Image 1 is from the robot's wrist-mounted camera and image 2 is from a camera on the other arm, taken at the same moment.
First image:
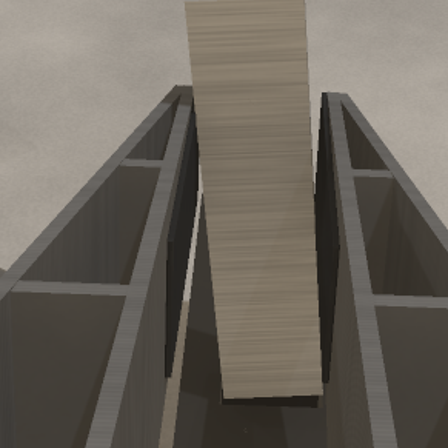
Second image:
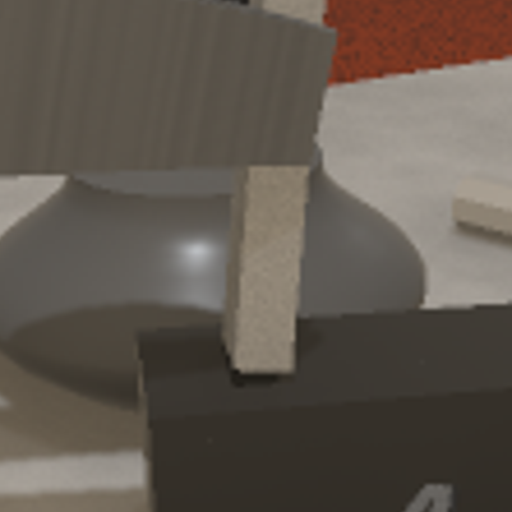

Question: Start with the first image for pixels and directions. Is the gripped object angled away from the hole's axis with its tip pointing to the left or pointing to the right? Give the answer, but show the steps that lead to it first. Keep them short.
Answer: Tip at (273, 377)
50 mm back along its center line: (253, 90)
If it were straight, that would be at (292, 111)
The difference has a component of 41.1 px to the left
At about 7.65 px/mm, that's 41.1 / 7.65 = 5.4 mm
Its tail end leans asin(5.4 / 50) = 6° that way, so its tip points to the right
=> Right

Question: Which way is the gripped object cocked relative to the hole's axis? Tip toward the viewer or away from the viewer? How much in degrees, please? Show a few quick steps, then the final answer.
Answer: If it were straight, the gripped object would be seen about 41° from end-on
It's seen about 47° from end-on
Its tail end leans 47 - 41 = 6° away from the viewer, so its tip points toward the viewer
=> 6° toward

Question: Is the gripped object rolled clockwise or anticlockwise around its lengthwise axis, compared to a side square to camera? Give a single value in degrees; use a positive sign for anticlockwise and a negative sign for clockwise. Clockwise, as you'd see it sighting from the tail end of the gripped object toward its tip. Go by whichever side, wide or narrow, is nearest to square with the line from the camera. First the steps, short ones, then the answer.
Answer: Across its tip, its midline runs from (225, 379) to (322, 375)
Square to the camera, that would run from (225, 382) to (322, 373)
So it's rolled about 4° clockwise
=> -4

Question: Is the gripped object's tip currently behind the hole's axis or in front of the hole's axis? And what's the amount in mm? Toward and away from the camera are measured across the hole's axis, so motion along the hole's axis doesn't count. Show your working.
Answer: The first image: tip at (273, 377), hole at (272, 383)
The second image: tip at (256, 353), hole at (256, 360)
Let g be the gap along the axis, d the offset away from the first image's camera, and s the offset to the right in the first image
s ≈ 0.2 mm
In the first image it looks 0.8 mm out along the axis: 0.65 g + 0.76 d = 0.8
In the second image it looks 1.1 mm out along the axis: 0.91 g + 0.04 d - 0.42 s = 1.1
Solving: g = 1.3 mm, d = -0.1 mm
=> 0.1 mm in front
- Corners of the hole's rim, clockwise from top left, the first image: (222, 359), (321, 363), (323, 407), (219, 404)
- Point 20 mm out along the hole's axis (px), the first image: (278, 288)
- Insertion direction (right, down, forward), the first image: [-0.07, 0.85, 0.52]
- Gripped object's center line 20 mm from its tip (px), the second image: (266, 213)
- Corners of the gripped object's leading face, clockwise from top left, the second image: (222, 336), (275, 337), (291, 370), (234, 370)
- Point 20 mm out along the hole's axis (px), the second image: (253, 226)
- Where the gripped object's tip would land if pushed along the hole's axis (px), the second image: (256, 361)
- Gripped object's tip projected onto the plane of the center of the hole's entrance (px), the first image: (273, 383)

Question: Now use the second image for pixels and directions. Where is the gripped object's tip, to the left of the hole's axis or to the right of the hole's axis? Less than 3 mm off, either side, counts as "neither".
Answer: neither
